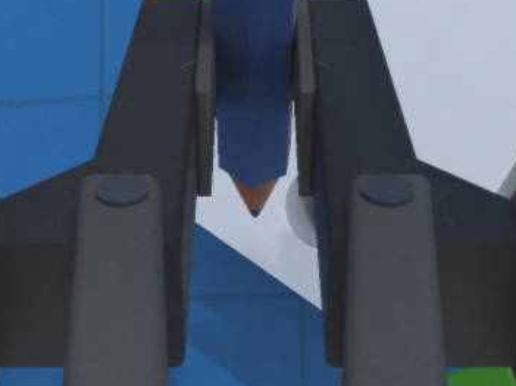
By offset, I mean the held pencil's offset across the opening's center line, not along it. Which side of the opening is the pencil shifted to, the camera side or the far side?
The far side, 4.1 mm.

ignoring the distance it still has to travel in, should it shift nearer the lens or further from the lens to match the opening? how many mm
nearer the lens, 4.1 mm

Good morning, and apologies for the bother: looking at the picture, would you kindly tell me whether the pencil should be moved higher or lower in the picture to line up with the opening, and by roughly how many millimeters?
Higher, by 4.5 mm

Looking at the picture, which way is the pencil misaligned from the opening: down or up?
Down

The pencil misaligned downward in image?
Yes

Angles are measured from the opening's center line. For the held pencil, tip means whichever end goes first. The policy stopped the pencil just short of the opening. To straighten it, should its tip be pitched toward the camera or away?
Its tip should be pitched toward the camera.

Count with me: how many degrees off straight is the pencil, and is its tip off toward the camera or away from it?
7.9 degrees, away from the camera.

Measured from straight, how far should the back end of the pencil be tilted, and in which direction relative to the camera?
7.9°, away from the camera

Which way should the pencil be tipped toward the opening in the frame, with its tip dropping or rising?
rising
